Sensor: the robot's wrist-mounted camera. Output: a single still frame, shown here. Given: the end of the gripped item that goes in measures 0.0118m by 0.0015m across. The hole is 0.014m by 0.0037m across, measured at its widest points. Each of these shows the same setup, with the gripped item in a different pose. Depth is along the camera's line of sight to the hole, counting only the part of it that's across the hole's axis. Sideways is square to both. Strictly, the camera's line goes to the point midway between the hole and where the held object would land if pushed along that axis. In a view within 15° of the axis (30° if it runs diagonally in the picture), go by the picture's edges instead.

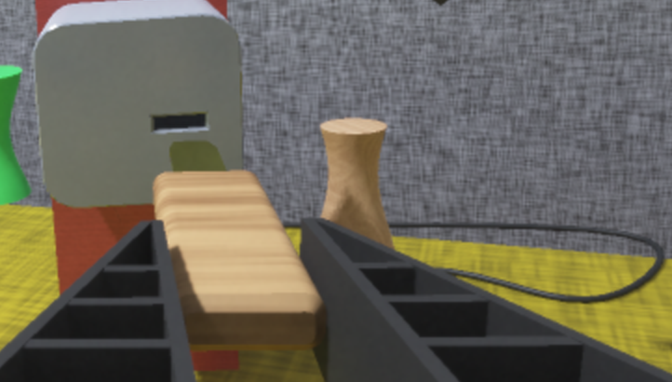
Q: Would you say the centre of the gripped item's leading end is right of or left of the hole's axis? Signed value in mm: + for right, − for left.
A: 2.1

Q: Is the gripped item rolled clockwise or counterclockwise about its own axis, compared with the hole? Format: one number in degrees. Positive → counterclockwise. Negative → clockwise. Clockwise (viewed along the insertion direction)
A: -2

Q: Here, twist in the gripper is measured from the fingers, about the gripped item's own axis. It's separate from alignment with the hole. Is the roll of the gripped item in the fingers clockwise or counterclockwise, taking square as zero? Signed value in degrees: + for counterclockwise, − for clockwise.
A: 0

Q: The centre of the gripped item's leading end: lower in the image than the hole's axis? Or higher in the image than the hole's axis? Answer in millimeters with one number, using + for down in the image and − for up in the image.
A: 2.7

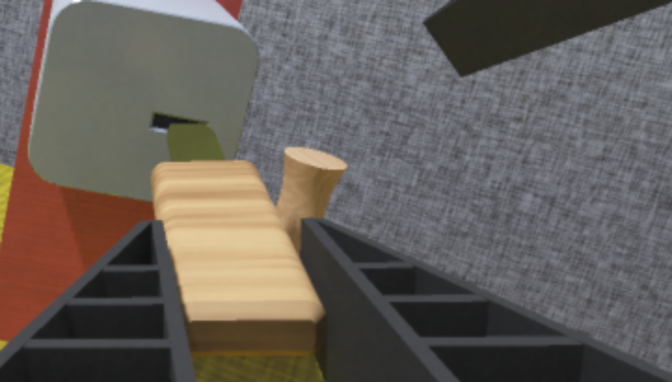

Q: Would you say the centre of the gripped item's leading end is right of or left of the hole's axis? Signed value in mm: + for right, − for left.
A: 2.0

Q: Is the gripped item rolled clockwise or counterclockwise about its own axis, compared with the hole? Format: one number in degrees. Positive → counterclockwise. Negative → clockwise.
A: 13

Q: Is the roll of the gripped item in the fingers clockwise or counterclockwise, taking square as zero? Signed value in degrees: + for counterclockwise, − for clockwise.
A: 0

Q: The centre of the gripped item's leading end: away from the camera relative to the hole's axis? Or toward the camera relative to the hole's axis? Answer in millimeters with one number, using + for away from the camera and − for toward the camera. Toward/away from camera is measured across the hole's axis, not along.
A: -1.4

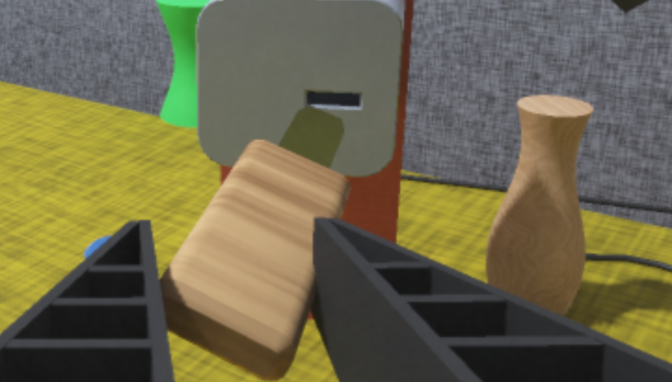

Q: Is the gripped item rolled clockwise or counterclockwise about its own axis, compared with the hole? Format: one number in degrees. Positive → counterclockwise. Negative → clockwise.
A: -21

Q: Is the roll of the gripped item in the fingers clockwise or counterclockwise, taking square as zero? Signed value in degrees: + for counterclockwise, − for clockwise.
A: -20

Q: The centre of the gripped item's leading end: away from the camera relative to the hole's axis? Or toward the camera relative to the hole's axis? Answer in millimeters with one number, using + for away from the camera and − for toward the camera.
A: -5.8

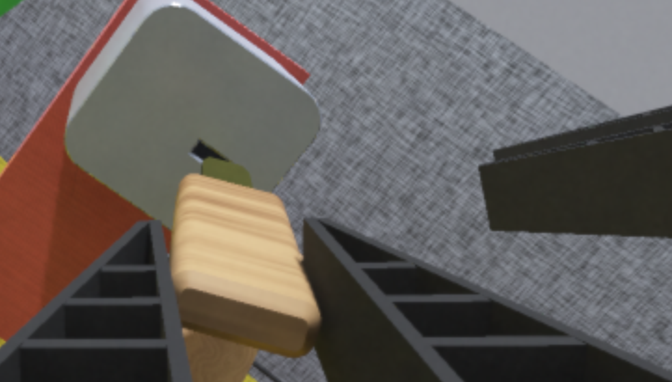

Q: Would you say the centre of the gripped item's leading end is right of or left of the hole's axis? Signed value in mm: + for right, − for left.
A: 1.8

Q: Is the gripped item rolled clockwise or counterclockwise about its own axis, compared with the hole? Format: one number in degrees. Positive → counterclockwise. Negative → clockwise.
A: 22

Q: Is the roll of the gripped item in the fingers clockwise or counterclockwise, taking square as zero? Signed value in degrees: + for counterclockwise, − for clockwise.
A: -15

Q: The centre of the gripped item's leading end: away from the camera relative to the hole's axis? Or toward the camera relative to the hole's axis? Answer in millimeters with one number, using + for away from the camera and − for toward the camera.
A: -1.0

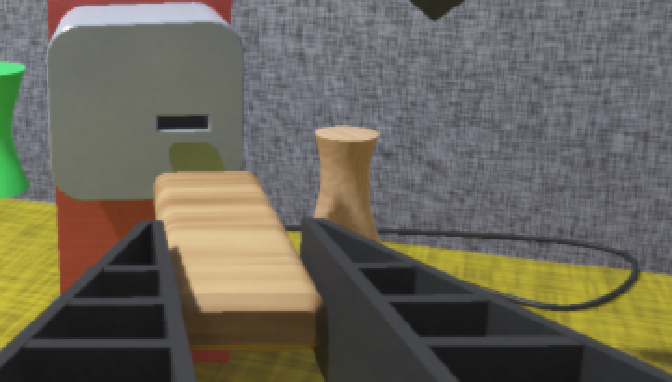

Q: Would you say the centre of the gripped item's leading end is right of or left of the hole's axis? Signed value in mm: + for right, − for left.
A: 0.0

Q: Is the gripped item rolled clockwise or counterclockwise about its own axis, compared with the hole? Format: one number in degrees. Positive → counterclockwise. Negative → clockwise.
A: 0

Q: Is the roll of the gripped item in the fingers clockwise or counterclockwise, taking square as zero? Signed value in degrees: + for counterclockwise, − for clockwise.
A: 0

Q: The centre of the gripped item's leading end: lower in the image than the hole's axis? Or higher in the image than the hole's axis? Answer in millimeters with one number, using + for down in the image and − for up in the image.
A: 0.0

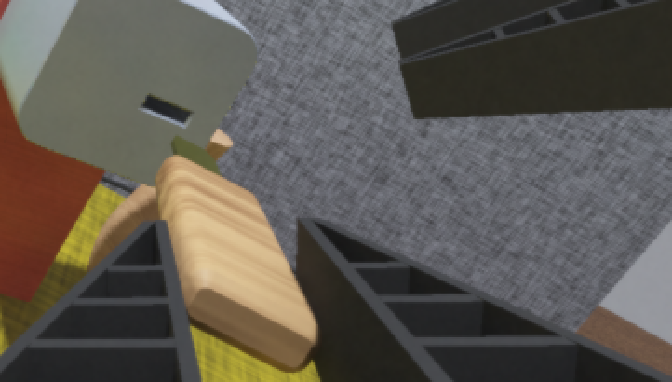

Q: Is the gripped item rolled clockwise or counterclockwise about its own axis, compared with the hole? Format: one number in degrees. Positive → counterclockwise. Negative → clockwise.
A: -1

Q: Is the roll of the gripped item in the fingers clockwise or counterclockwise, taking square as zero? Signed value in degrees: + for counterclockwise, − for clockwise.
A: -30

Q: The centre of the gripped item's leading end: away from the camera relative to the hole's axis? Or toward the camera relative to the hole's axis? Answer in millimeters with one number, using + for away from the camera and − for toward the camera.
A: 2.8

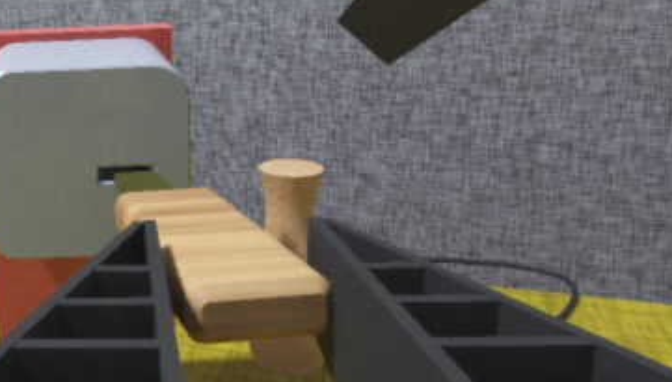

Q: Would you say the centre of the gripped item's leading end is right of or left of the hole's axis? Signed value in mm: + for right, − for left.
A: 1.4

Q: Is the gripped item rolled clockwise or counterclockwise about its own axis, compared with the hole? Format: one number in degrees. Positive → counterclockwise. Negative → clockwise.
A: 0

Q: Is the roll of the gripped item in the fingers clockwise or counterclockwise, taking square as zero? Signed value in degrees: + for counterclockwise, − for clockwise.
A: 1

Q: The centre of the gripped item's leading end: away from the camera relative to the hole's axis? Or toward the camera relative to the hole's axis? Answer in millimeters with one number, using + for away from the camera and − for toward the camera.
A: -0.8

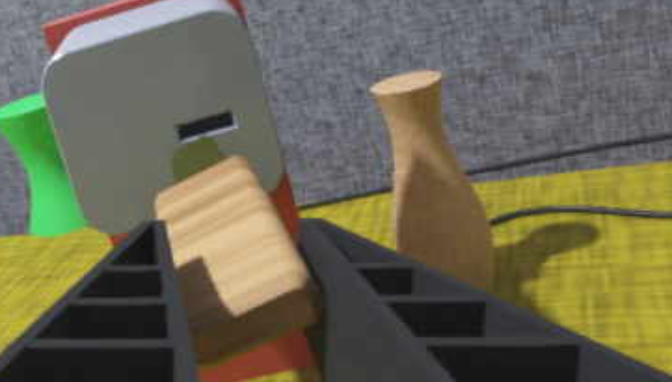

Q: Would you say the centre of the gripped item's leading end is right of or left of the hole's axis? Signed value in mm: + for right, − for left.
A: -4.7

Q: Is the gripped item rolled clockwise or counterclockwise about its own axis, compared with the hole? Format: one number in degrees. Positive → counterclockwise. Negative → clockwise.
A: 12

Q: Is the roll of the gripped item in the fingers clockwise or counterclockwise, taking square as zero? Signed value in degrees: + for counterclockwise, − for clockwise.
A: 27

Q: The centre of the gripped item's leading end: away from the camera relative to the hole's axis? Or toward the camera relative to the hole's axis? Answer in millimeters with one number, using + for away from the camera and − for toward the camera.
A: 3.7
